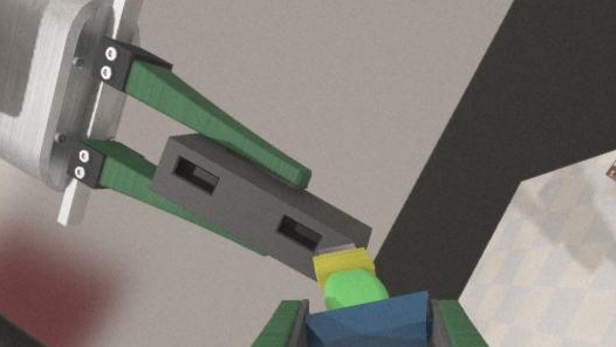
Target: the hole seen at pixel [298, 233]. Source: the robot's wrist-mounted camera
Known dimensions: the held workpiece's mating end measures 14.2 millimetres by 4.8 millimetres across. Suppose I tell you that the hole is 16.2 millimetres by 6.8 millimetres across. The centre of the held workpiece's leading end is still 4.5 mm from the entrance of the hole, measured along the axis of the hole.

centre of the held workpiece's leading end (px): (336, 251)
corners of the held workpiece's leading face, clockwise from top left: (318, 249), (352, 243), (353, 253), (320, 260)
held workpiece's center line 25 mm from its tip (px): (348, 280)
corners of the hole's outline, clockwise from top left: (284, 216), (320, 236), (312, 251), (277, 231)
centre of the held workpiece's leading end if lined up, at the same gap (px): (296, 236)
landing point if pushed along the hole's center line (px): (337, 248)

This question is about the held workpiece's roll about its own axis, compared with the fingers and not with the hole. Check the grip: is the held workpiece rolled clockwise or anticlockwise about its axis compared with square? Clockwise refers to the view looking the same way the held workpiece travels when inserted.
anticlockwise

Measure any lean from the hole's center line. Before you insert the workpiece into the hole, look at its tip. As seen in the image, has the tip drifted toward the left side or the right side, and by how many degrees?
The left side, 16.9 degrees

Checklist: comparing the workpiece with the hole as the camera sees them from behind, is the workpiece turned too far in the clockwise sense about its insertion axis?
No

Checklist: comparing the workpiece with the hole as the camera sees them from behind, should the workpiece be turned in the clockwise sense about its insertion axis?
Yes

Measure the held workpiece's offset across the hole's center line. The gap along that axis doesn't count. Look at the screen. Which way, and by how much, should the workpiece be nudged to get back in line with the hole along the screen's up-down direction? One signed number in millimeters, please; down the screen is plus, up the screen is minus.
-6 mm

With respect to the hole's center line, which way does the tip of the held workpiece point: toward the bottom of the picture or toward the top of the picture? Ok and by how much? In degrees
8.9 degrees up

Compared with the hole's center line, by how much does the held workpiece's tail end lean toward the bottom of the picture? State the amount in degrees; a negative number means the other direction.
8.9
